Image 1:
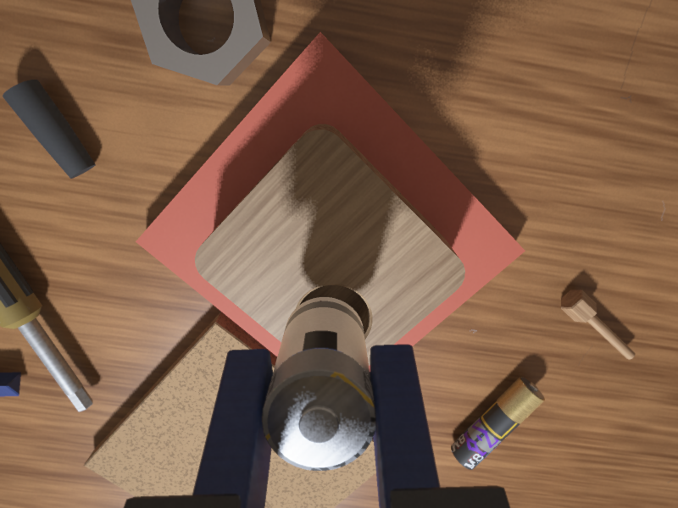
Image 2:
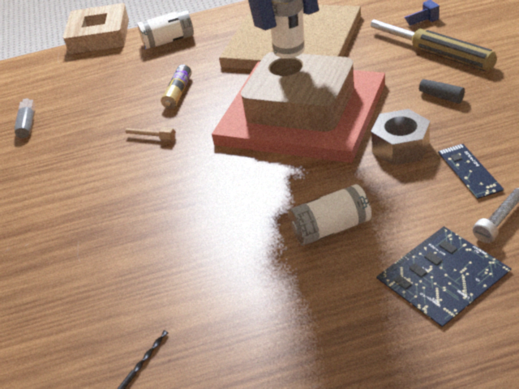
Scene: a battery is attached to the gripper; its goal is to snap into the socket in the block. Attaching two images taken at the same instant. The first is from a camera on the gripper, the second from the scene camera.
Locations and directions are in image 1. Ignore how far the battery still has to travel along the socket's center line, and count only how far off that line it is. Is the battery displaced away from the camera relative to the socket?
No
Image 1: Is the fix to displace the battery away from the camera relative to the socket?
Yes
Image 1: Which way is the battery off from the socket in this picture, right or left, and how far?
Left, 2.9 mm
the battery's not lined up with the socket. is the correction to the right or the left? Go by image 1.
to the right
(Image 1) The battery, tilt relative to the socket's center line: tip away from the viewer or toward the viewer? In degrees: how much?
6 degrees away
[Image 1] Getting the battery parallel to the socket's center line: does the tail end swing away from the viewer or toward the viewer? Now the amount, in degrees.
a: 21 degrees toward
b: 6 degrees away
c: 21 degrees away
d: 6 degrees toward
b
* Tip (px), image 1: (324, 333)
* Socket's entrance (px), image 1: (333, 319)
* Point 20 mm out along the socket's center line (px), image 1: (332, 348)
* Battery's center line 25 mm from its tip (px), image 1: (322, 369)
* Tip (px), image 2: (288, 48)
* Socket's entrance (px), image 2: (285, 66)
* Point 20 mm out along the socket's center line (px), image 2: (283, 44)
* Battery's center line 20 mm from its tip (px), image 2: (287, 27)
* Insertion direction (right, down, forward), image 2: [0.13, 0.74, 0.66]
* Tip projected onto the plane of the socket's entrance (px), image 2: (290, 67)
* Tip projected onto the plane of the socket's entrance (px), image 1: (325, 310)
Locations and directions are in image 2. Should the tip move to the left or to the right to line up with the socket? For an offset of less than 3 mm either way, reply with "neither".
Left
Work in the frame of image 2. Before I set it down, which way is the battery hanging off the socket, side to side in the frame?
Right
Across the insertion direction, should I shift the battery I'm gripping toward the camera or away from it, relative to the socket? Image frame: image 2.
I should shift it away from the camera.
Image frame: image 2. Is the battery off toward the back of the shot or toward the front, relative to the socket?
Toward the front
